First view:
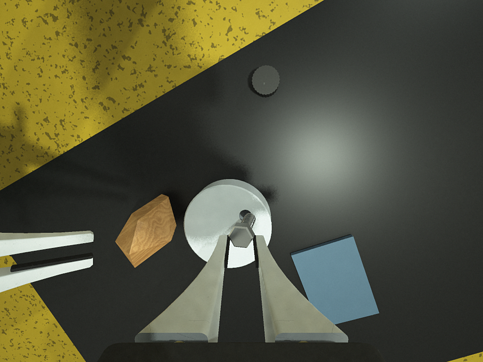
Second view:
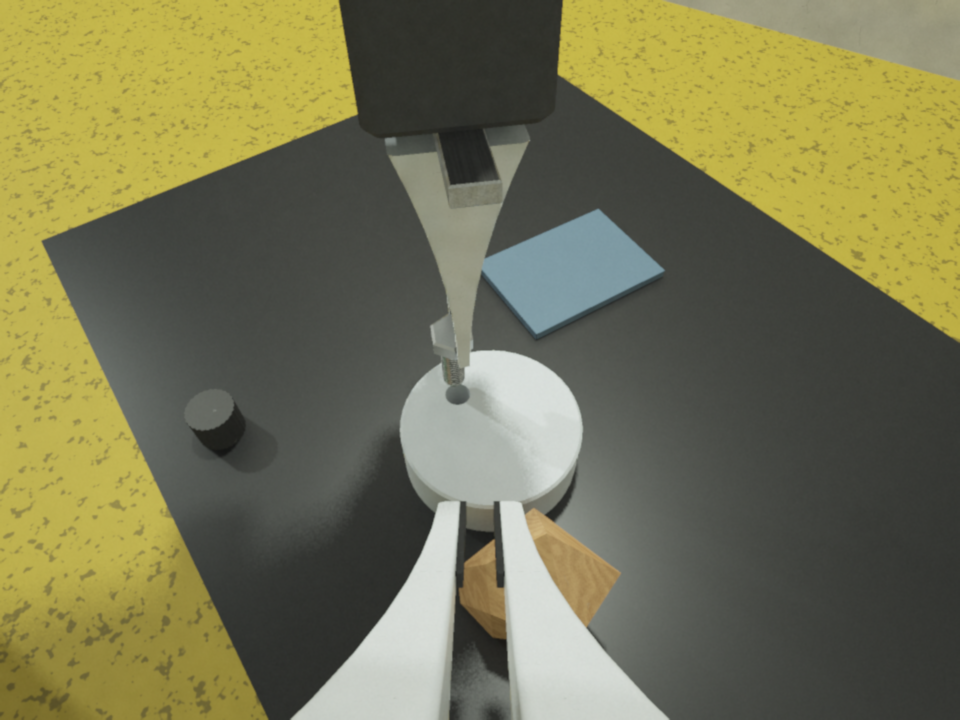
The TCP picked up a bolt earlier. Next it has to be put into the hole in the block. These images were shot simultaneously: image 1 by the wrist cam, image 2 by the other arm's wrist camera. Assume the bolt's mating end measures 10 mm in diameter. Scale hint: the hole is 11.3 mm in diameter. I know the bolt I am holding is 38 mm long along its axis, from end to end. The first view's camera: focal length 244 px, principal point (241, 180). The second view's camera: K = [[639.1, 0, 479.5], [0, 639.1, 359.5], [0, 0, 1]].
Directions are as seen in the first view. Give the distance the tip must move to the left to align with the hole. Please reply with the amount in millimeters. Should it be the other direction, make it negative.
4

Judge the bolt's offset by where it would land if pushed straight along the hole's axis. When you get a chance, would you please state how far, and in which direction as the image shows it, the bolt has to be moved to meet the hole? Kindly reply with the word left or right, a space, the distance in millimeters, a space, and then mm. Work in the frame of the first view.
left 4 mm

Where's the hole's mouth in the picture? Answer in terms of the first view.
(245, 215)

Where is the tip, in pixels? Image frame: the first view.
(250, 218)

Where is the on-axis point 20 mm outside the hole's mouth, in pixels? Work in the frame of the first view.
(243, 224)

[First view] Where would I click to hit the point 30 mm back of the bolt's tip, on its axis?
(242, 232)

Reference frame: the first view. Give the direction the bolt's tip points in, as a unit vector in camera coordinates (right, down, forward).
[0.21, -0.20, 0.96]

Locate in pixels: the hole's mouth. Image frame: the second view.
(457, 394)

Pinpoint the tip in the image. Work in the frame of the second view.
(453, 377)

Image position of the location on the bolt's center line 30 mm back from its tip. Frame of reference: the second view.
(452, 342)

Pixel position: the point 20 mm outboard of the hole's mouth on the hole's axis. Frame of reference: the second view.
(456, 368)

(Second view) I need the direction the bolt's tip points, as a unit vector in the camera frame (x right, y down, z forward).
[-0.01, 0.49, 0.87]

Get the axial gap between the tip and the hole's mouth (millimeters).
7 mm

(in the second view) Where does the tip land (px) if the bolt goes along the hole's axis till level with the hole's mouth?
(454, 386)

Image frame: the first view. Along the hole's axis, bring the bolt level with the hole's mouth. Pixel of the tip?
(250, 215)
